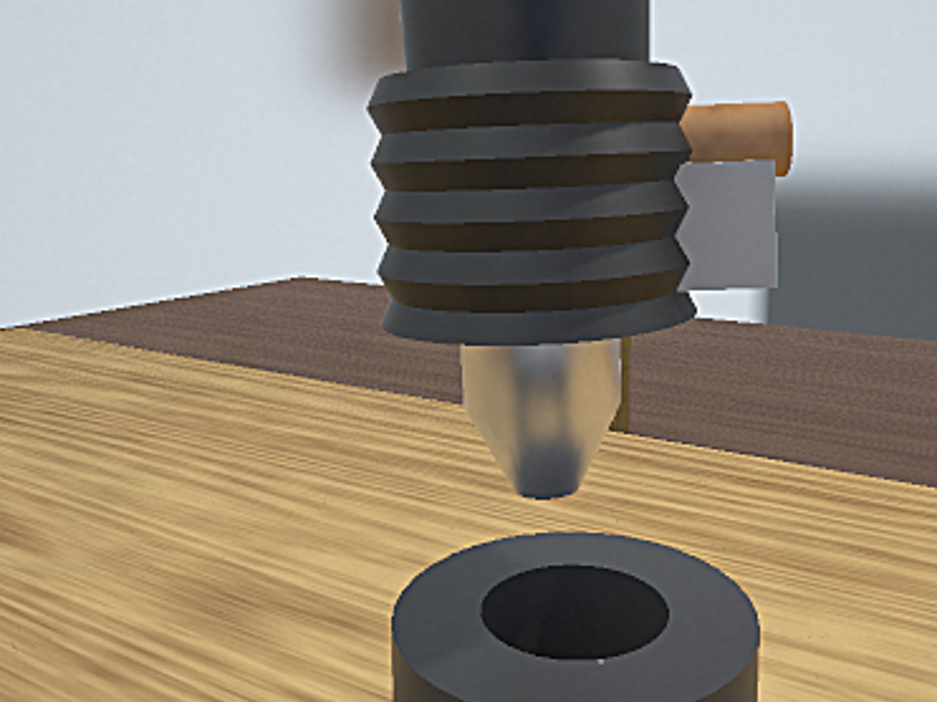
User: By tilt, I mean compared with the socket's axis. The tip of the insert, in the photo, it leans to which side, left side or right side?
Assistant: right

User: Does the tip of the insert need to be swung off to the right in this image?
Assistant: No.

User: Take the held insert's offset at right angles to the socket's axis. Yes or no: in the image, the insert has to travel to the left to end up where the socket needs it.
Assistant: No

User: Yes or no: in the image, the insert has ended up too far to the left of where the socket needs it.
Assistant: Yes

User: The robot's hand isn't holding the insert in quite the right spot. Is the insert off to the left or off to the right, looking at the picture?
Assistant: It's off to the left.

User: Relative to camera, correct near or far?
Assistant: Near

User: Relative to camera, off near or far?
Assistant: Far
